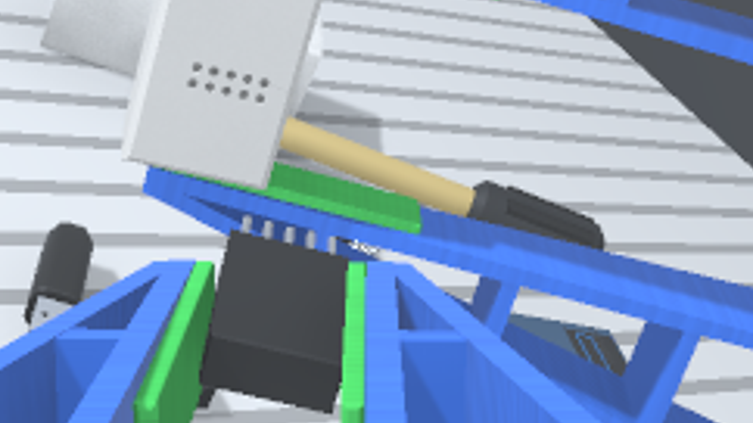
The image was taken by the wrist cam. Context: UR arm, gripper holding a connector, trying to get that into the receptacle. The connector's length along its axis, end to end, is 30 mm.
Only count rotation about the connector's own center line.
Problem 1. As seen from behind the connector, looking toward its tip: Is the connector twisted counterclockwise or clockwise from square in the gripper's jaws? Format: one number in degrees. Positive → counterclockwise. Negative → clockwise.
-15
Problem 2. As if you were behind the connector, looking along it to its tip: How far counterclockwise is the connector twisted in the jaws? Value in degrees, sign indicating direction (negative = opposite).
-15
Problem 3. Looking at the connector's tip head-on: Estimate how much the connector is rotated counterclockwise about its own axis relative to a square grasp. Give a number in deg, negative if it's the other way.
15
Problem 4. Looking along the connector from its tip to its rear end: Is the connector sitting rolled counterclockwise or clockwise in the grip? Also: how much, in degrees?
counterclockwise, 15 deg
